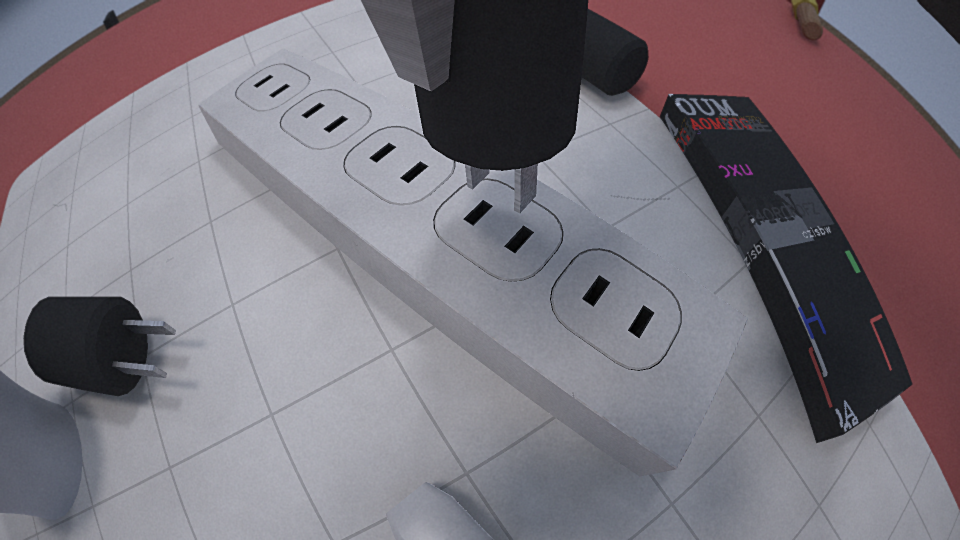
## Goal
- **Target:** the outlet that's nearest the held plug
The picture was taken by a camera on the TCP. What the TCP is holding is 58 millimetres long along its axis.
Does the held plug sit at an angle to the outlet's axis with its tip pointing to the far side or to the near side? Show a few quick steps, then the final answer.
If it were straight, the held plug would be seen about 41° from end-on
It's seen about 44° from end-on
Its top leans 44 - 41 = 3° to the far side, so its tip points to the near side
Answer: Near side

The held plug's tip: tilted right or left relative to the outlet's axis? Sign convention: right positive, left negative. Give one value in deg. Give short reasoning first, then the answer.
Tip at (501, 192)
30 mm back along its center line: (497, 74)
If it were straight, that would be at (511, 80)
The difference has a component of 15.1 px left
At about 5.82 px/mm, that's 15.1 / 5.82 = 2.6 mm
Its top leans asin(2.6 / 30) = 5° that way, so its tip points right
Answer: 5

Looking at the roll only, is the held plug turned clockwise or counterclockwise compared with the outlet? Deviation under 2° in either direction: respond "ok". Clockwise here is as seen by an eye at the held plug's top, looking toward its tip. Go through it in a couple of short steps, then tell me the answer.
Across its tip, its midline runs from (476, 179) to (528, 205)
Matched to the outlet, that would run from (476, 179) to (527, 206)
So it's rolled about 1° counterclockwise
Answer: ok

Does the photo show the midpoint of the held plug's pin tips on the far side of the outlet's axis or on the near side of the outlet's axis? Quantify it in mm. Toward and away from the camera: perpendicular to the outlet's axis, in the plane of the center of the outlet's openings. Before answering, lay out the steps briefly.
Tip at (501, 192), outlet at (498, 225)
Gap along the axis ≈ 12.6 mm
Pushed straight in, it lands at (498, 225)
Its miss has a component of 0.0 px to the far side
Scale that way ≈ 3.28 px/mm
Offset = 0.0 / 3.28 = 0.0 mm
Answer: 0.0 mm

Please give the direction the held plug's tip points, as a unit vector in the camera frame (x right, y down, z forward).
[0.06, 0.56, 0.83]

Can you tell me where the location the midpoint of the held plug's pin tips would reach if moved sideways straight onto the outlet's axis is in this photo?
(501, 192)
